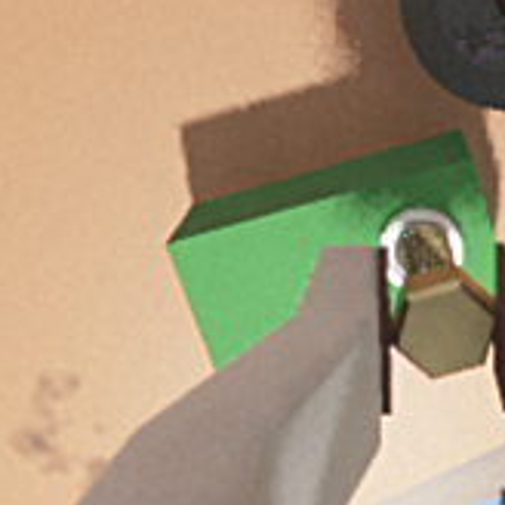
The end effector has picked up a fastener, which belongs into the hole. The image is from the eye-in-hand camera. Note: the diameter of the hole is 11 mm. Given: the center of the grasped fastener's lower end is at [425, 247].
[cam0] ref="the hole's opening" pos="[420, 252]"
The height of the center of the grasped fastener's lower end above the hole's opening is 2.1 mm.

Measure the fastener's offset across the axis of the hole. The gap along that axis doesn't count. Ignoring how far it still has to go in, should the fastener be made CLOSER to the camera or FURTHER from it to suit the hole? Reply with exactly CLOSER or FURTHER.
FURTHER
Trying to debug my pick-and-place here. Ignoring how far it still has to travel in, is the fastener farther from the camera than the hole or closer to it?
Closer
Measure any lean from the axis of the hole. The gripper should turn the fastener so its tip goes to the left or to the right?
So the tip goes to the right.
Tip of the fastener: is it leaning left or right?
Left.
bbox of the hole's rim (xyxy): [393, 227, 447, 278]
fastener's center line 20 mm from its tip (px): [434, 284]
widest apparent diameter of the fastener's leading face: 48 px
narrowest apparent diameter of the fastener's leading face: 45 px
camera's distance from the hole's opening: 18.6 cm
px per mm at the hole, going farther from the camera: 4.7
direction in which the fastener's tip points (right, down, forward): [-0.05, -0.32, 0.95]
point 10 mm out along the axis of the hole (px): [422, 270]
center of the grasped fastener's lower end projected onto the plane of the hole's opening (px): [425, 244]
